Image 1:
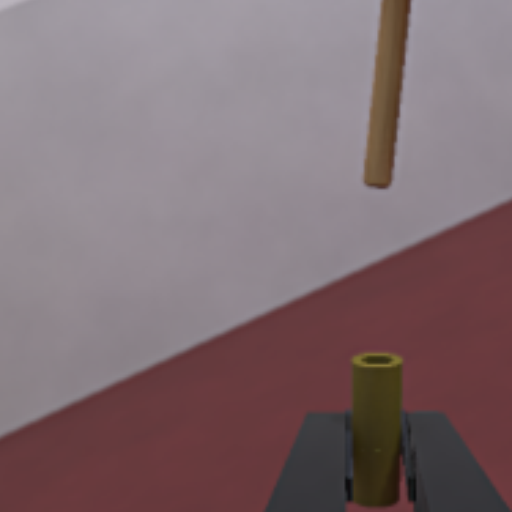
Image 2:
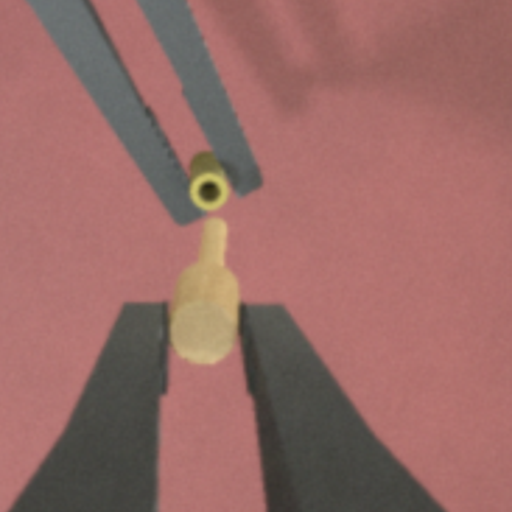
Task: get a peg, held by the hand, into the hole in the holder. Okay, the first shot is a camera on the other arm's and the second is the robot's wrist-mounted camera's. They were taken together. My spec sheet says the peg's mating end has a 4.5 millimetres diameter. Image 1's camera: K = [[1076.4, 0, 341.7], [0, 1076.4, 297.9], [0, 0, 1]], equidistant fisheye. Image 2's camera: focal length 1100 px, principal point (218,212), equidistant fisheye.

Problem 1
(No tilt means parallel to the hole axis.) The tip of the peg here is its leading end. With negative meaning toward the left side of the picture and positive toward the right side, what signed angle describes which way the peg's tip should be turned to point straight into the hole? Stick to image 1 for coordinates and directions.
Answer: +6°
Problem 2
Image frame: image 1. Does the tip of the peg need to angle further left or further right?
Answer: Further right
